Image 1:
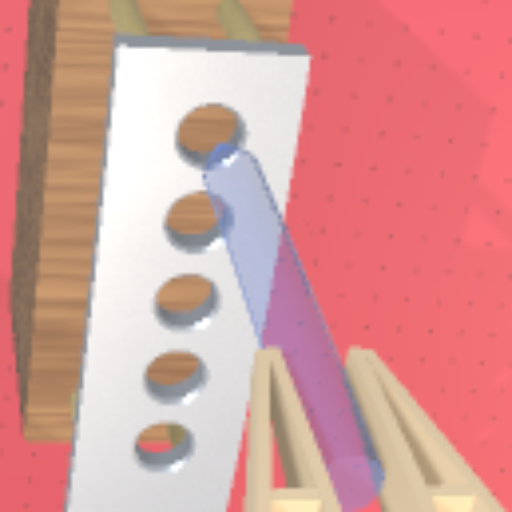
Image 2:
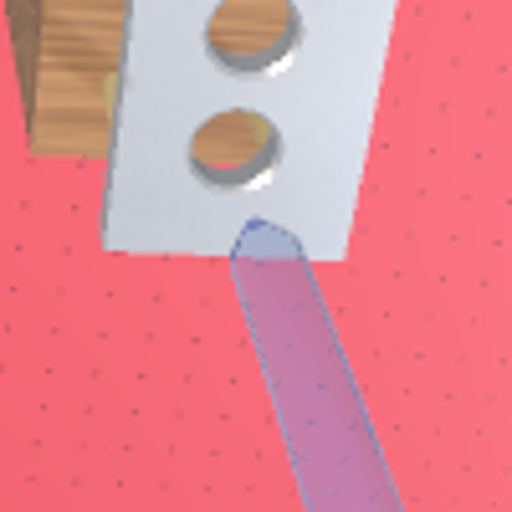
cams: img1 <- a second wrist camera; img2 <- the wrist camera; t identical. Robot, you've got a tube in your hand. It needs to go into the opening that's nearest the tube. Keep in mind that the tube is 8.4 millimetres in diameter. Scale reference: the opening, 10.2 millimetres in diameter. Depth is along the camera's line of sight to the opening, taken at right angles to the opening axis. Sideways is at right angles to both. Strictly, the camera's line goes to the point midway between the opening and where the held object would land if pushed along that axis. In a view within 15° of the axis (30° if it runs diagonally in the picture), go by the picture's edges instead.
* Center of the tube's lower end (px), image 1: [221, 148]
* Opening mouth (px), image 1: [210, 137]
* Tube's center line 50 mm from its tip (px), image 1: [300, 356]
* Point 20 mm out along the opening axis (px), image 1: [236, 198]
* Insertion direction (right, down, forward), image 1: [0.00, -0.56, 0.83]
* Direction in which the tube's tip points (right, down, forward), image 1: [-0.01, -0.60, 0.80]
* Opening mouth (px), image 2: [234, 152]
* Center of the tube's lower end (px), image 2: [254, 225]
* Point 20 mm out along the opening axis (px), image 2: [267, 244]
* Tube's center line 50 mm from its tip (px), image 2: [351, 501]
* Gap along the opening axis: 10.8 mm
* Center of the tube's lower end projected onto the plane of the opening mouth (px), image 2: [237, 177]
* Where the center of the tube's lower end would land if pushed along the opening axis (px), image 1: [208, 117]
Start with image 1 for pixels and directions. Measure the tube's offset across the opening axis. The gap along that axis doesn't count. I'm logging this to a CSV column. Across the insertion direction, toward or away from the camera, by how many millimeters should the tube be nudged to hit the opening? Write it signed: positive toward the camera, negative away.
-3.3
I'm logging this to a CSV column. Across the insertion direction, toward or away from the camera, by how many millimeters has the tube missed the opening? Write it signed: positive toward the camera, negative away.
3.3
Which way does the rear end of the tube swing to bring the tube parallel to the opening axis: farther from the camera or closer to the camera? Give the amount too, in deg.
Closer, 3°
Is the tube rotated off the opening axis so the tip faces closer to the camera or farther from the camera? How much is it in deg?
Closer, 3°
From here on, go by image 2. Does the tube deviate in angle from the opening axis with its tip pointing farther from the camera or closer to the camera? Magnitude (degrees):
Farther, 3°
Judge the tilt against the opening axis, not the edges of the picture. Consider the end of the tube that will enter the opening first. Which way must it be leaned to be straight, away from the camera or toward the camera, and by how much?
Toward the camera, 3°
